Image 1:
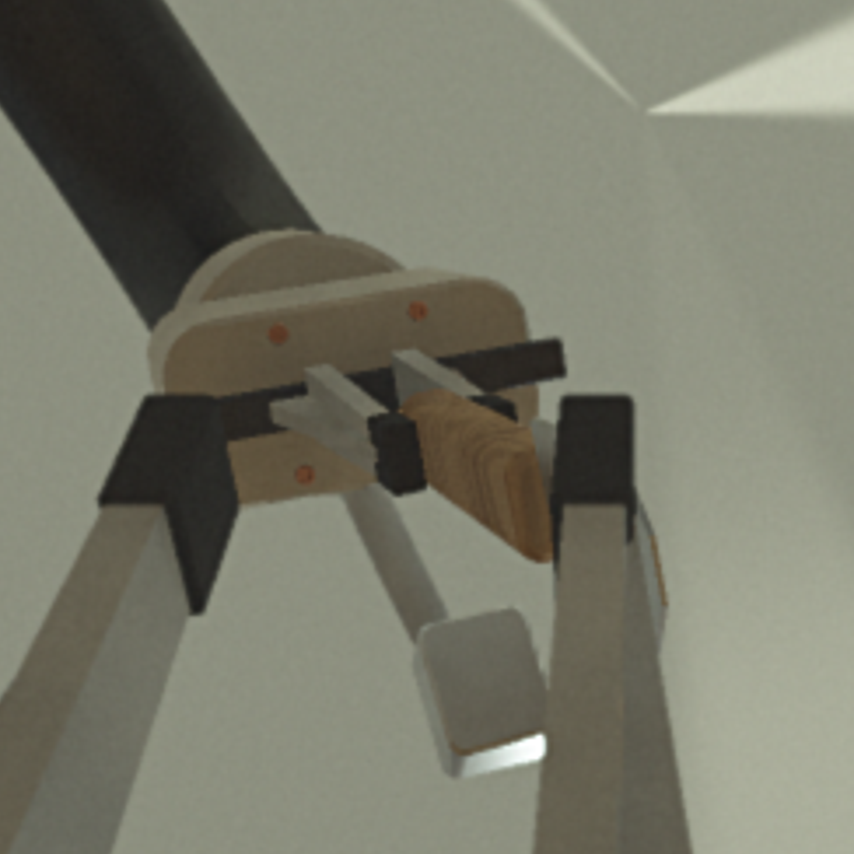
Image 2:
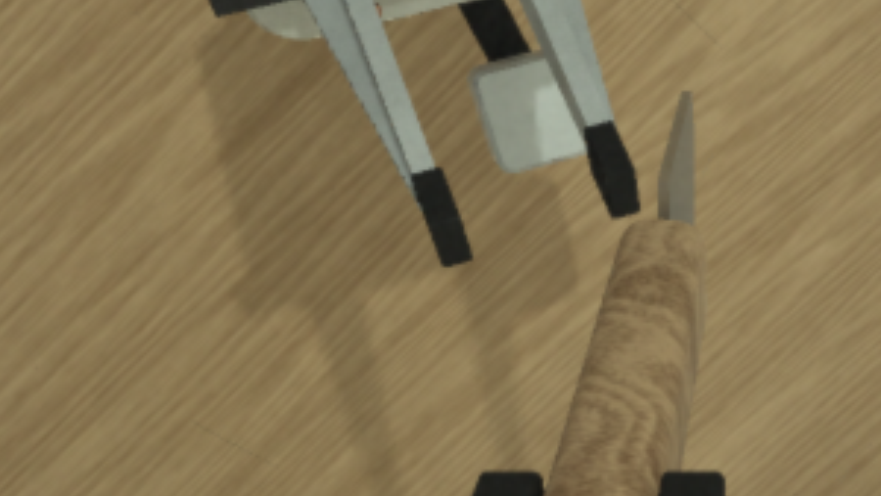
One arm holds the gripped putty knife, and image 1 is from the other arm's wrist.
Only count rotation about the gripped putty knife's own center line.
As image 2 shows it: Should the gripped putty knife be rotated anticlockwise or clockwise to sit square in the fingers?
Anticlockwise
